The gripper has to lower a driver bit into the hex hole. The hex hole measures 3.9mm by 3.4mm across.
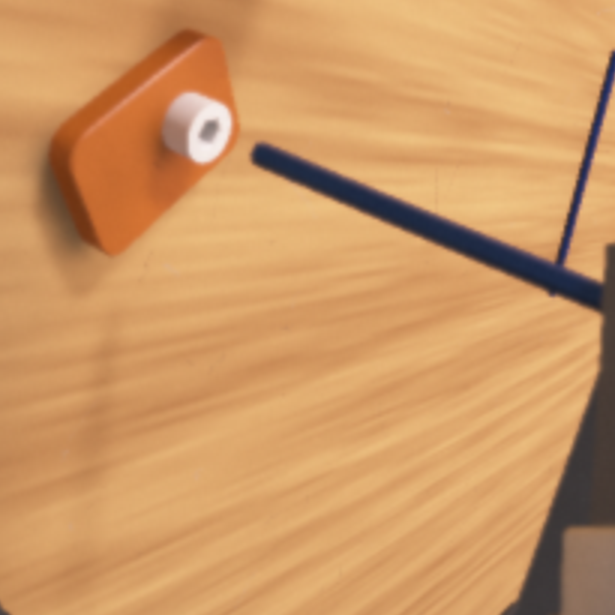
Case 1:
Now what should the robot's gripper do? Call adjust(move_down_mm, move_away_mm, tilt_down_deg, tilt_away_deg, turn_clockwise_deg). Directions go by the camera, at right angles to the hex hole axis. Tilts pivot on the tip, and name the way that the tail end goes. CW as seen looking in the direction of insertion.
adjust(0.2, 0.1, 0, 0, 0)
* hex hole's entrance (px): [209, 133]
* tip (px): [256, 152]
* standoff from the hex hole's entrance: 8.3 mm
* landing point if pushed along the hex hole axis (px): [210, 131]
